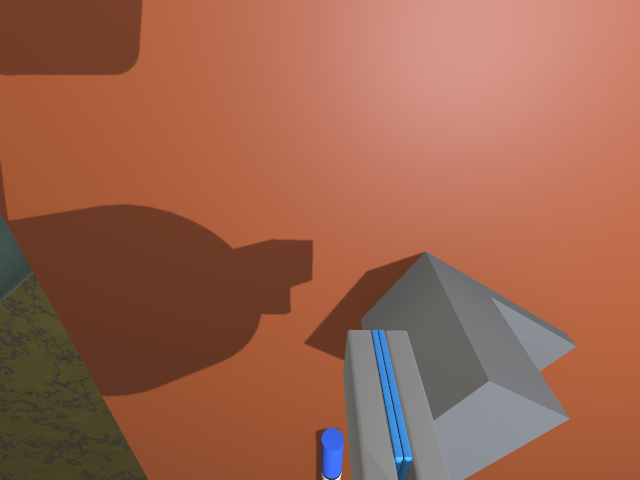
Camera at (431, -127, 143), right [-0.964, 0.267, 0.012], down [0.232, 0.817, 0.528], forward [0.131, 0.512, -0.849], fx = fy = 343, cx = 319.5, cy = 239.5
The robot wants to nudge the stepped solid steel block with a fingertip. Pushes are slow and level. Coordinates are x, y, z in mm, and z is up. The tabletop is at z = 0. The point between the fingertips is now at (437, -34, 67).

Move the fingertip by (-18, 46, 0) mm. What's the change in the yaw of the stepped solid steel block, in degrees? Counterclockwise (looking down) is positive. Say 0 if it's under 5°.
13

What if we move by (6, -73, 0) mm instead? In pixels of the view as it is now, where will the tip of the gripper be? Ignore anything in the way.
(285, 143)

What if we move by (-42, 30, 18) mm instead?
(531, 435)

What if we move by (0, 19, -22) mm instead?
(374, 338)
